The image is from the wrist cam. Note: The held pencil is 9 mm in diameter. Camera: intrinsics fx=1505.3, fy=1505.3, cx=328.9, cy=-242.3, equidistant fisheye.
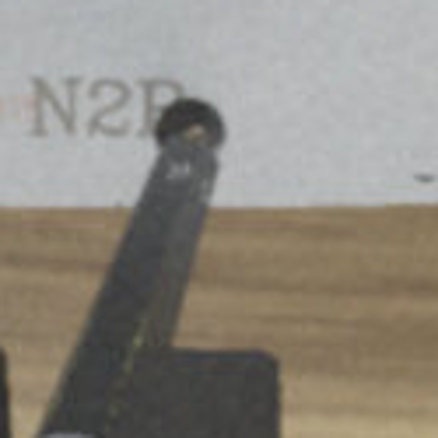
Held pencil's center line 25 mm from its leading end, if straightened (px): (213, 146)
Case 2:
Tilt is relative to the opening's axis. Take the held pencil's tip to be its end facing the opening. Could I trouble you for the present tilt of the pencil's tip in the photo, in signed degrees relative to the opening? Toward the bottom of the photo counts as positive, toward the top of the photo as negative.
-9°
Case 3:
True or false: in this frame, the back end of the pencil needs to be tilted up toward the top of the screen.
True
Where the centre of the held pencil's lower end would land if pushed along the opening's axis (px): (197, 128)
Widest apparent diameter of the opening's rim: 71 px
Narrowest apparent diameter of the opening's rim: 70 px
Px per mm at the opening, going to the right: 6.8
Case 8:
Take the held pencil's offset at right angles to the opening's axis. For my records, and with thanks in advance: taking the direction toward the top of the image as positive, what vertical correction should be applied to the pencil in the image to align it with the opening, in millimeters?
-0.8 mm
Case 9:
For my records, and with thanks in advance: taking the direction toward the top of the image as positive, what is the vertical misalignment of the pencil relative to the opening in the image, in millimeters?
+0.8 mm
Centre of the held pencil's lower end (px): (198, 129)
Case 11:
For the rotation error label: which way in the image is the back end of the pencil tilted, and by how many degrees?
Left, 9°
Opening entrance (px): (190, 133)
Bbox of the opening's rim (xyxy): [154, 98, 225, 168]
